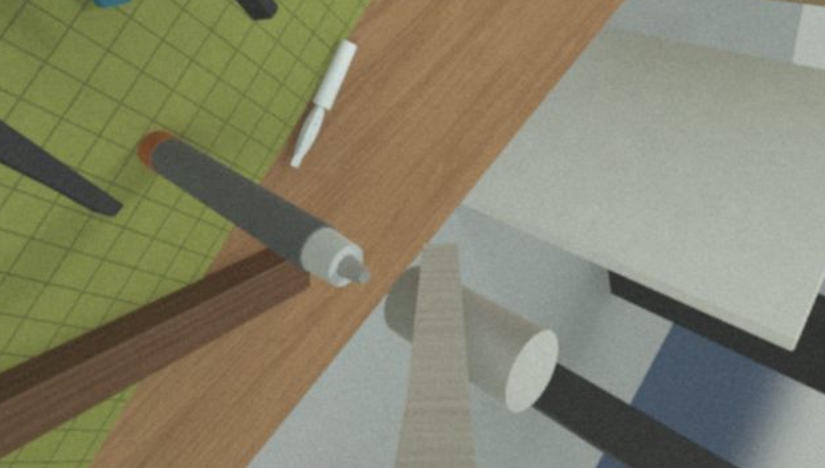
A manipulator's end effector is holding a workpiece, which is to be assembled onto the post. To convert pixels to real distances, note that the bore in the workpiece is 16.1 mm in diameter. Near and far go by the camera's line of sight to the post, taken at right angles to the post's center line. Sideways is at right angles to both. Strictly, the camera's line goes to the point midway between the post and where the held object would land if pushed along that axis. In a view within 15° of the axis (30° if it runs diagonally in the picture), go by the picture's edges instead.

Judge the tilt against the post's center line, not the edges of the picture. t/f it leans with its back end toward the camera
true
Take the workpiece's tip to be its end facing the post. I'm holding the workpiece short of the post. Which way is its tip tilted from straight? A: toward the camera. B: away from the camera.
B
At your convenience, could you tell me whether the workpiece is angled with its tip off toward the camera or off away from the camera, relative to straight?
Away
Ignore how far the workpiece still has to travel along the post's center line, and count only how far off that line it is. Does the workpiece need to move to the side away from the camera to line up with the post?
Yes
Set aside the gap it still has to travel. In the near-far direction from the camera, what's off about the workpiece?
It's too near the camera.
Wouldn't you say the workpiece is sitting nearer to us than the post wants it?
Yes
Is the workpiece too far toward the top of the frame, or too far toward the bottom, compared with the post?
Too far toward the top
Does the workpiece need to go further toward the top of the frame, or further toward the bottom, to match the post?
Further toward the bottom
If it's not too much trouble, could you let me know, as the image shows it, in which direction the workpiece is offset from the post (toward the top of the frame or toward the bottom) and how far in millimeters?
Toward the top of the frame, 1.6 mm
